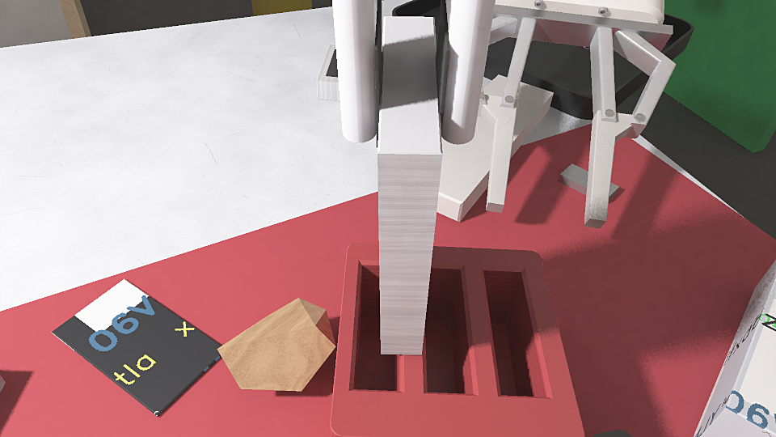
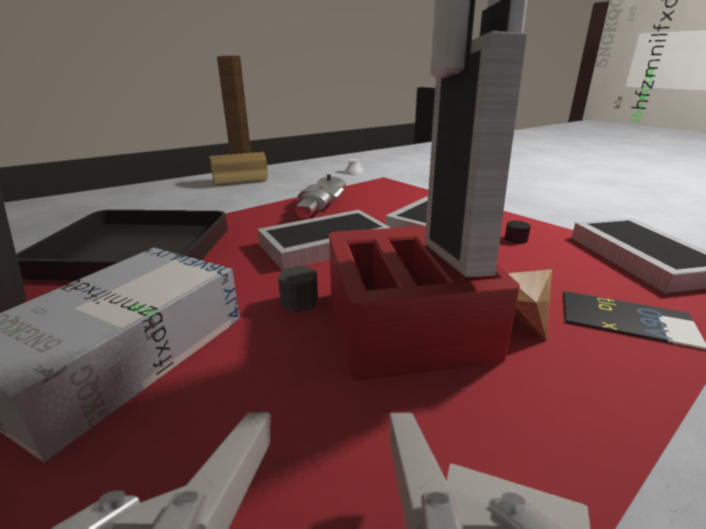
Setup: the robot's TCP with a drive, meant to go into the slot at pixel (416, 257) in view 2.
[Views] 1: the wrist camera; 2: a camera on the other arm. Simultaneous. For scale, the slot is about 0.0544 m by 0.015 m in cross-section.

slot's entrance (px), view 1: [446, 322]
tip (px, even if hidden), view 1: [401, 288]
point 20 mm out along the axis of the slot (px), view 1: [453, 285]
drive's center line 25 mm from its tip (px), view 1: [403, 247]
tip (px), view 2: [455, 258]
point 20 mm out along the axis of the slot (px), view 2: [418, 221]
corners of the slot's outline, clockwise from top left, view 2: [389, 238], [414, 236], [450, 281], [418, 284]
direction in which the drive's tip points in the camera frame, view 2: [-0.01, 0.95, 0.32]
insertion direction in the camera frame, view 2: [0.01, 0.90, 0.44]
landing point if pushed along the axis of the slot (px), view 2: [454, 265]
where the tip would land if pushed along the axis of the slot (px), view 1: [400, 295]

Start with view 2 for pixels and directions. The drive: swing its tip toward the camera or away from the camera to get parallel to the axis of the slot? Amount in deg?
8 degrees away

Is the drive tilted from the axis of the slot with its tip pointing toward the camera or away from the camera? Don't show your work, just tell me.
toward

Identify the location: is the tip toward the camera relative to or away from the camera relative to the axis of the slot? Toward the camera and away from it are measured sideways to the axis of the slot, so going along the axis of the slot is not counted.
toward

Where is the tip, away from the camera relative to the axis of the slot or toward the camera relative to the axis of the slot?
toward

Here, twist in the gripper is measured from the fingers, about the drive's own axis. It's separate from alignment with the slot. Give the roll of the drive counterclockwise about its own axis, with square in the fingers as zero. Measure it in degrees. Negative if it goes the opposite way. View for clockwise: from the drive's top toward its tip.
0
